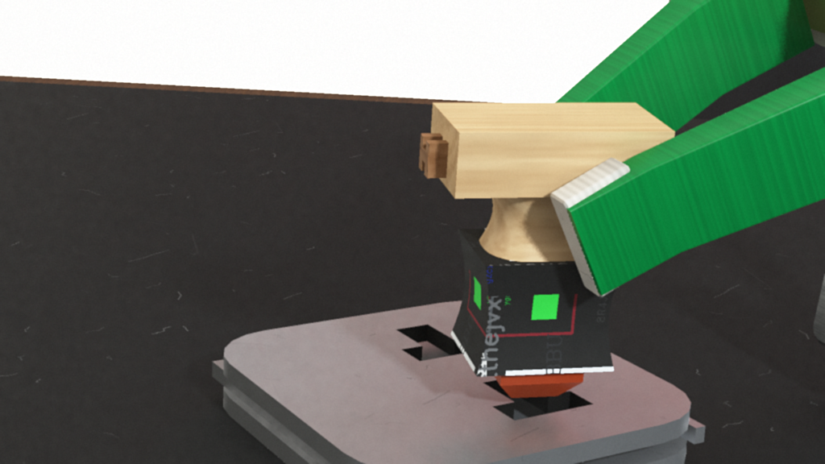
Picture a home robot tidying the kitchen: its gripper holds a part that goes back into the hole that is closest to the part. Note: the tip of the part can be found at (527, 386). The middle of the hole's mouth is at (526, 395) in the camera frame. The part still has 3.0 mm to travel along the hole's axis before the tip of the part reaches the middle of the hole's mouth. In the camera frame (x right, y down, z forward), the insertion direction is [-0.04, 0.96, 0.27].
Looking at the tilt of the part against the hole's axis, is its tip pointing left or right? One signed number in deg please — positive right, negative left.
-1.2

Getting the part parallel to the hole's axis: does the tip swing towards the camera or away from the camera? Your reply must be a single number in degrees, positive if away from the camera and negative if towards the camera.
-3.0

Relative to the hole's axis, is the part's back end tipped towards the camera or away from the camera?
Towards

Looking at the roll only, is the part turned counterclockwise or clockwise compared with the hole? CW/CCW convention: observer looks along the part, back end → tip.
Clockwise

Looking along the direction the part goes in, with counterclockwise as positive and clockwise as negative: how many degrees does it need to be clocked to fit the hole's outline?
18.4°

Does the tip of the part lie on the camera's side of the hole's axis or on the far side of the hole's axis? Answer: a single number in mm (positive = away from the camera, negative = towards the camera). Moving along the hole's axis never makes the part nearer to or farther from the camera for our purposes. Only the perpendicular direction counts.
-2

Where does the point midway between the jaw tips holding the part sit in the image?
(538, 221)

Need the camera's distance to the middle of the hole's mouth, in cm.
38.2 cm

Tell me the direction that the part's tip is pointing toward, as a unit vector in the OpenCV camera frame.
[-0.06, 0.94, 0.33]

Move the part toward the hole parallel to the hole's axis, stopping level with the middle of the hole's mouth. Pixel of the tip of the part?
(526, 398)

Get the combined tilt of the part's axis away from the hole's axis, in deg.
3.2
